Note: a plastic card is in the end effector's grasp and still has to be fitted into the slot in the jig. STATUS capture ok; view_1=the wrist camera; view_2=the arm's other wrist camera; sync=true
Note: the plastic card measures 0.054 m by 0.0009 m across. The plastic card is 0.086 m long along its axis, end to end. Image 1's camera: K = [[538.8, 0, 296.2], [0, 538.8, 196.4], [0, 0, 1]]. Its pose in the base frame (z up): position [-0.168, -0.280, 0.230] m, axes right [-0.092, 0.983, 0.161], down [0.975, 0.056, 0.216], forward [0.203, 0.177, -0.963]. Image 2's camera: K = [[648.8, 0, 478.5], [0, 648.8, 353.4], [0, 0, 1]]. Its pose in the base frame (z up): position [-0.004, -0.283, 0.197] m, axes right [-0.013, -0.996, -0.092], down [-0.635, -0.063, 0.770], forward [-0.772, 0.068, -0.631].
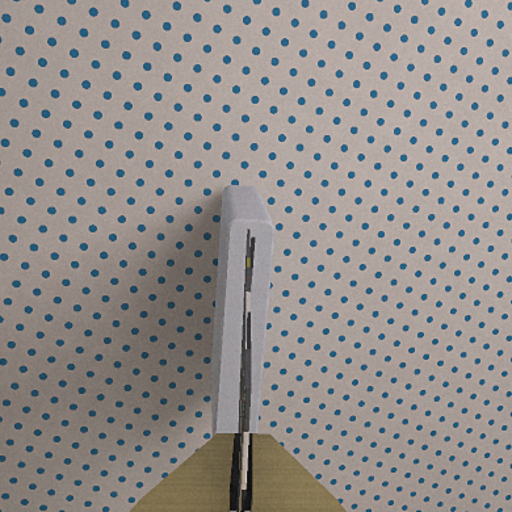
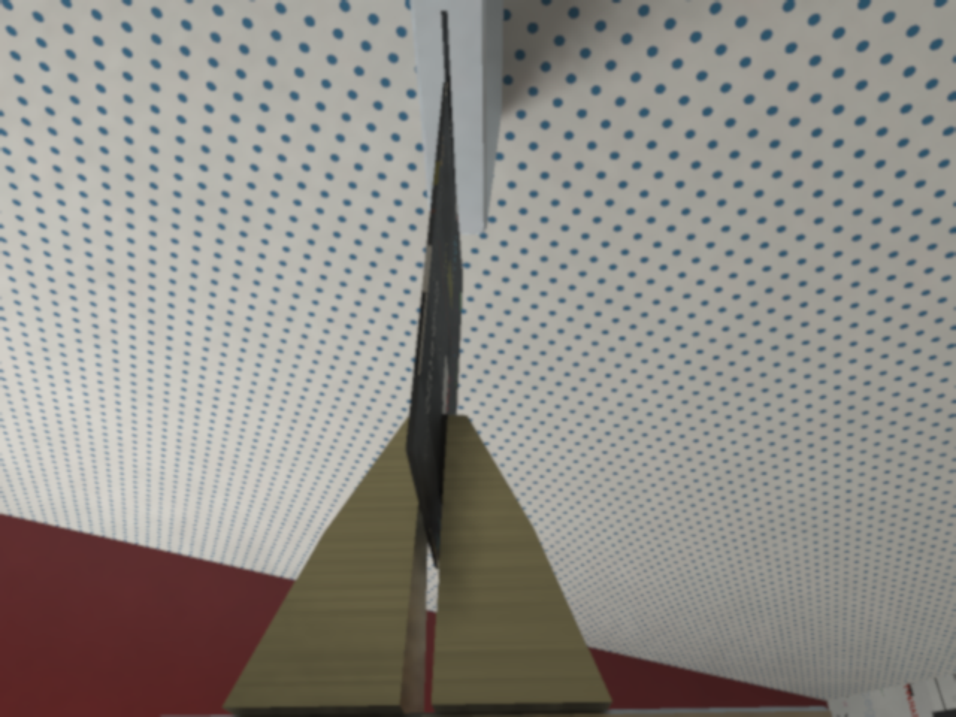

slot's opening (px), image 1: (247, 313)
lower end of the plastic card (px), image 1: (244, 311)
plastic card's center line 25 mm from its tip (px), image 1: (243, 351)
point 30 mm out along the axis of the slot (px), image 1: (254, 357)
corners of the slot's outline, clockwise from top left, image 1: (250, 239), (255, 239), (243, 383), (239, 383)
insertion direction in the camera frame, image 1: [-0.16, -0.22, 0.96]
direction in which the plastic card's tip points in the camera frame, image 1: [-0.09, -0.21, 0.97]
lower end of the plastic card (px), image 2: (454, 192)
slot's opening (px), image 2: (450, 129)
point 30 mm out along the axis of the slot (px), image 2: (433, 207)
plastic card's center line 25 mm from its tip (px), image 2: (449, 265)
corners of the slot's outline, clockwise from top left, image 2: (441, 14), (447, 15), (457, 216), (452, 216)
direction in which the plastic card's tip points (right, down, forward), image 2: [0.02, -0.77, 0.64]
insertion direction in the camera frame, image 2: [0.09, -0.77, 0.63]
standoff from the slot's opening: 0.0149 m
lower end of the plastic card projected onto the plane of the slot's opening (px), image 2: (461, 155)
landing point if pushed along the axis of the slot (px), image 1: (241, 293)
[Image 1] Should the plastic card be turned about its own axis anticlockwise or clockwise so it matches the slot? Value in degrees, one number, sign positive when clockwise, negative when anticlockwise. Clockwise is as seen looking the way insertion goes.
+2
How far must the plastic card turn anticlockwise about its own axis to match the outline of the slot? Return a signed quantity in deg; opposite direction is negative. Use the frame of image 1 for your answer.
-2
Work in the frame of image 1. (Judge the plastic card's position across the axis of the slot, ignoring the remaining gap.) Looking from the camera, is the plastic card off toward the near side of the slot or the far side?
Near side
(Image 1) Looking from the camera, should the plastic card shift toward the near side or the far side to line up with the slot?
Far side
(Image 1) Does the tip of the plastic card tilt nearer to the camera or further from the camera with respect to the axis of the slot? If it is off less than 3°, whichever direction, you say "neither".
neither
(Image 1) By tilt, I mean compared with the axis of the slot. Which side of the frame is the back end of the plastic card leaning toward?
Left
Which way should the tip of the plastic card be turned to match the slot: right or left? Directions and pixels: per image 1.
Left
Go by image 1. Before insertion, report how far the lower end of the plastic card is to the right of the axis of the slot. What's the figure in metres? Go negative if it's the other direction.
-0.0008
